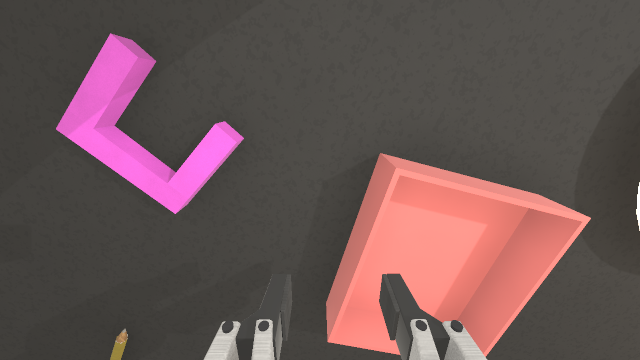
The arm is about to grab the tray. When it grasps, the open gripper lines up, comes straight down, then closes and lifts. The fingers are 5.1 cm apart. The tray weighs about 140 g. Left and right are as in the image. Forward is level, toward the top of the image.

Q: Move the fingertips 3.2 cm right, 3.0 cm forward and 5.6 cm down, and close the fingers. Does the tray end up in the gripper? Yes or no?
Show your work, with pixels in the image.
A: Open fingertips: (340, 199) and (407, 199)
Their height above the table: 2.1 cm
Way in: clear.
The fingers overlap it by 1.9 cm from their tips.
Width at the pads: 0.8 cm
Once gripped, the pads press on it head-on.
Weight: about 140 g
Center of mass: (428, 263), 8.7 cm horizontally from the middle of where it's gripped
The pads can hold that.
Answer: Yes

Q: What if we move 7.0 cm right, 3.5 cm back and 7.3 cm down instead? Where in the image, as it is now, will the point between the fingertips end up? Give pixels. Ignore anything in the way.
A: (405, 255)

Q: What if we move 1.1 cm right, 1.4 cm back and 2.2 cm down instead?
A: (348, 278)

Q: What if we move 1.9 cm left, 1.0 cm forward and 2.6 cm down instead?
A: (305, 245)

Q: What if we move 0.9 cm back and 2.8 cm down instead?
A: (332, 267)

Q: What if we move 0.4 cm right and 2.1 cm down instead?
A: (339, 263)

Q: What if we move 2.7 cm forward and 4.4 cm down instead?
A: (332, 210)
